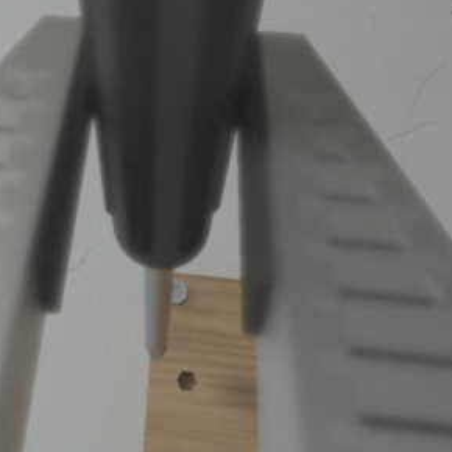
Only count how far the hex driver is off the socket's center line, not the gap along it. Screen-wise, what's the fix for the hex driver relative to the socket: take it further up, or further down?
Take it further down on the screen.
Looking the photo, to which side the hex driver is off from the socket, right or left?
Left
